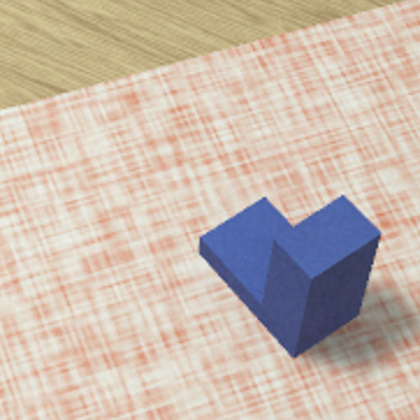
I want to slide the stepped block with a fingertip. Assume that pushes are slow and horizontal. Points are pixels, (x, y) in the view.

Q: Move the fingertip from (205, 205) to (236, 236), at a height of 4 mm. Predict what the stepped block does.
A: It slides along with almost no turn.
